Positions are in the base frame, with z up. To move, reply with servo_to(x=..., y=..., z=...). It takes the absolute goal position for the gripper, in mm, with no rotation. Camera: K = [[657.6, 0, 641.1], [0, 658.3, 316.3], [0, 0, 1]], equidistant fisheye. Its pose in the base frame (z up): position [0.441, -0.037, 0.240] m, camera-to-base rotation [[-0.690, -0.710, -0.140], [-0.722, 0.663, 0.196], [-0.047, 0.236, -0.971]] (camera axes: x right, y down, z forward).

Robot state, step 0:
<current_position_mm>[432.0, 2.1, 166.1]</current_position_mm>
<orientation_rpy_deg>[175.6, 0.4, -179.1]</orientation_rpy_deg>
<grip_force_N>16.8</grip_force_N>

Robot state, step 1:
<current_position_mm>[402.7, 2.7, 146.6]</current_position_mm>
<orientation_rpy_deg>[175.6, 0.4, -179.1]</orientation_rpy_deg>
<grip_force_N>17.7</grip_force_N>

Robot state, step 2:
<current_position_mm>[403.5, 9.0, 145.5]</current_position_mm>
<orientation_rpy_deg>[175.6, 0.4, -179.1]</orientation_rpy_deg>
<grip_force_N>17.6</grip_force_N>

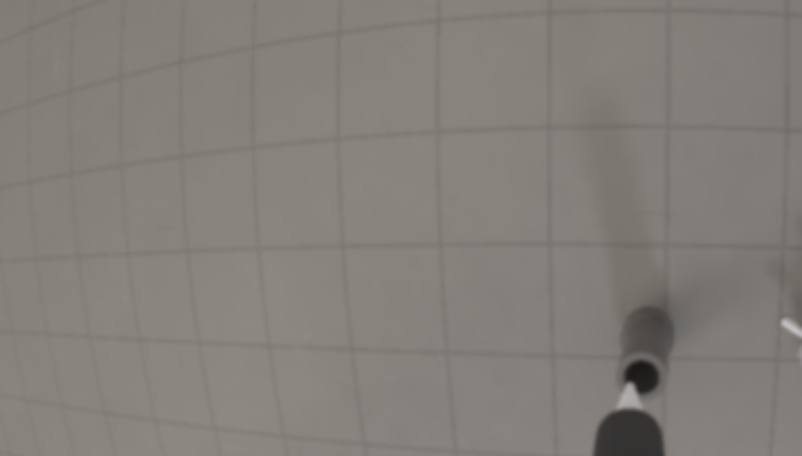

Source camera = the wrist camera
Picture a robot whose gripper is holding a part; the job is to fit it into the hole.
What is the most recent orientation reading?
[175.6, 0.4, -179.1]
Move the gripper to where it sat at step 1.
servo_to(x=402.7, y=2.7, z=146.6)
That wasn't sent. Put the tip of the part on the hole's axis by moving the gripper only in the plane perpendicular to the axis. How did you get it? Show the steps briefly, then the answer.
Now at [403.5, 9.0, 145.5]
Move by [-2.9, -1.0, 0.0]
x: 403.5 - 2.9 = 400.6
y: 9.0 - 1.0 = 8.0
z: 145.5 + 0.0 = 145.5
Answer: servo_to(x=400.6, y=8.0, z=145.5)
